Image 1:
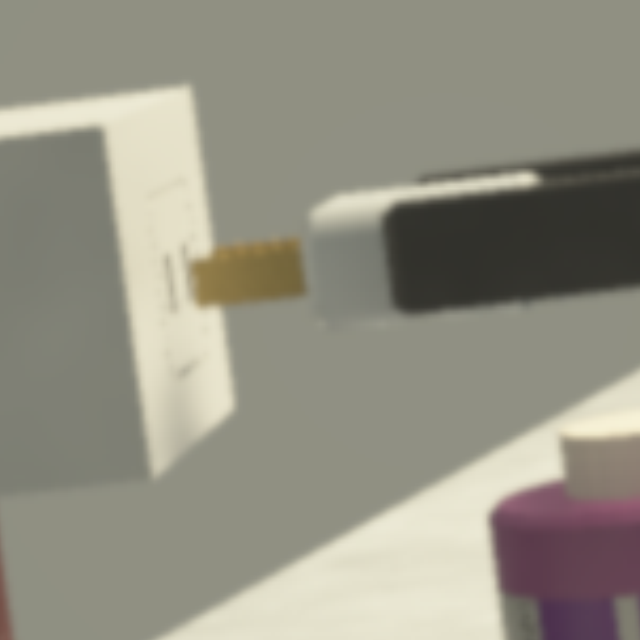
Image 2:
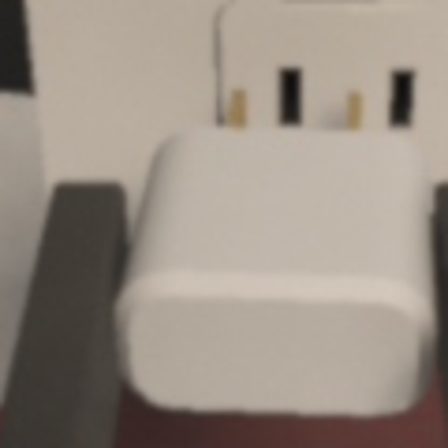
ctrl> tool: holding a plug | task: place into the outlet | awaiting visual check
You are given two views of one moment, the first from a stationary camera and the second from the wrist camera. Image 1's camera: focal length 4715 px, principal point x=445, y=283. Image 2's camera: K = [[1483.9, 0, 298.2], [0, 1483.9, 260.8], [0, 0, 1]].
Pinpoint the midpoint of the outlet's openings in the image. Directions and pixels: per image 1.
x=179, y=278

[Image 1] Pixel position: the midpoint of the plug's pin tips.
x=203, y=278

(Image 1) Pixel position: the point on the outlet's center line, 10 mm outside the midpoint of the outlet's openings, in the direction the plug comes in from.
x=255, y=269

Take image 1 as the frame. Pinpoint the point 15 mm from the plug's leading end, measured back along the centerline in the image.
x=318, y=264

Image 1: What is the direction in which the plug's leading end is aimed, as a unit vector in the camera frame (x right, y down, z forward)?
[-0.98, 0.11, 0.16]

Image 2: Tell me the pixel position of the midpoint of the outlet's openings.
x=345, y=98

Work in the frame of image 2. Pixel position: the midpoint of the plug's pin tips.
x=297, y=114

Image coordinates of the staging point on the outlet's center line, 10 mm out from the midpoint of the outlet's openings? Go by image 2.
x=347, y=142

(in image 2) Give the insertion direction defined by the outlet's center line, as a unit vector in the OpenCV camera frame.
[0.01, -0.57, 0.82]

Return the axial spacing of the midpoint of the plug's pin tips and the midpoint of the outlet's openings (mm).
4.1 mm

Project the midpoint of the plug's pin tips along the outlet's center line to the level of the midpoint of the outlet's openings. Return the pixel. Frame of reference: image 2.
x=297, y=96

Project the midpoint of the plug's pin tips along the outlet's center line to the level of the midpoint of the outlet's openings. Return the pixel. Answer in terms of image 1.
x=171, y=281

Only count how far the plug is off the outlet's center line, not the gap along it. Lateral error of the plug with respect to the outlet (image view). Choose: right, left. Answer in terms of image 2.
Left

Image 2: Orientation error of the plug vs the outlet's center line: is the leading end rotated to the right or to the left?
Right

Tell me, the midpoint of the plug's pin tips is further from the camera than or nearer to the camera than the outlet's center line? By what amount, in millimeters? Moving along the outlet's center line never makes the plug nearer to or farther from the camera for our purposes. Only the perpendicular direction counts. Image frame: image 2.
Nearer, 0.3 mm

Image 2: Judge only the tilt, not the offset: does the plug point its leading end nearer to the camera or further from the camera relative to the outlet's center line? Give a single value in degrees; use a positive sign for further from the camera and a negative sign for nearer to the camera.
0

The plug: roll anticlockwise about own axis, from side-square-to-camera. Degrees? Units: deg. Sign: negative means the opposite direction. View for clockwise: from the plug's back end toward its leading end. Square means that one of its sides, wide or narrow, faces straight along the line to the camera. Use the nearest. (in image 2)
5
